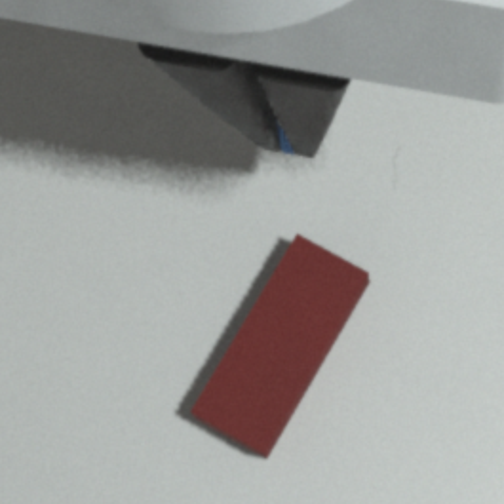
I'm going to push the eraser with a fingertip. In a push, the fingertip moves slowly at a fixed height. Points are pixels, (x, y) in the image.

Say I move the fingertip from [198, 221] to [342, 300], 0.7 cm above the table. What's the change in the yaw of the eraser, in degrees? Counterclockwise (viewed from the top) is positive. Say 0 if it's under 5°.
-42
